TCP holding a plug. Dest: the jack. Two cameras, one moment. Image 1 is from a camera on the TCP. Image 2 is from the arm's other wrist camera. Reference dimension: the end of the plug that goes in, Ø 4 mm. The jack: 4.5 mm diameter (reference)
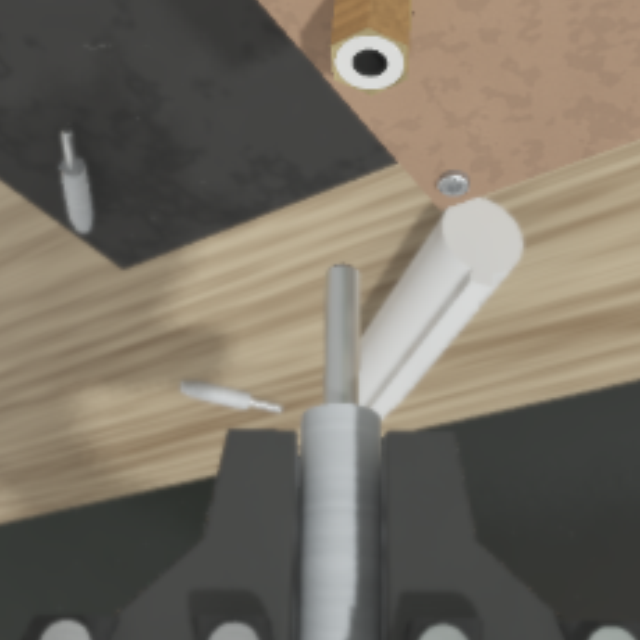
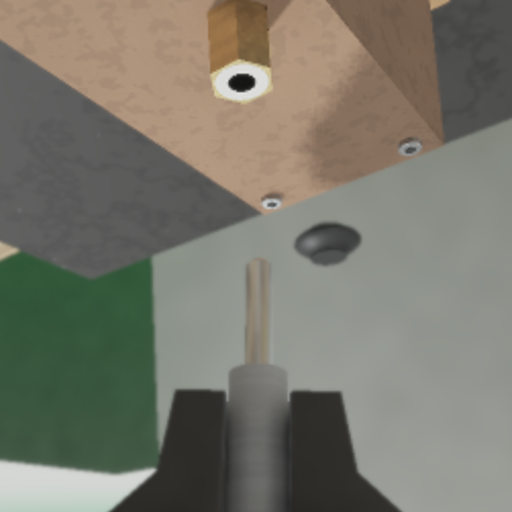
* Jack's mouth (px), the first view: (369, 63)
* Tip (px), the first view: (342, 269)
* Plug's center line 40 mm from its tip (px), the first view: (338, 617)
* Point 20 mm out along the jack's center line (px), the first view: (358, 195)
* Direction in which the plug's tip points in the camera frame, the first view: [0.01, -0.97, 0.26]
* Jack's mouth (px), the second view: (242, 82)
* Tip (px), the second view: (259, 262)
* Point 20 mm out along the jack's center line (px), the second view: (248, 200)
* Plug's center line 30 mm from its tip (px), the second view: (257, 454)
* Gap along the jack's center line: 30.2 mm
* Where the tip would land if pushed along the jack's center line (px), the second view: (248, 81)
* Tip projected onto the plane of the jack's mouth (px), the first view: (360, 63)

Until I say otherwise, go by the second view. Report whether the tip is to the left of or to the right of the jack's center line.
Right

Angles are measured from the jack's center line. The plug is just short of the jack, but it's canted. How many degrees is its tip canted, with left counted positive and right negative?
-4°

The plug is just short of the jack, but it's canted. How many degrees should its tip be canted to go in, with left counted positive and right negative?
+4°

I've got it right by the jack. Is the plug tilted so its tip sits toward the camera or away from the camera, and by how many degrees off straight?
Tip away from the camera, 6°

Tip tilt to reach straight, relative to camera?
6° toward the camera.
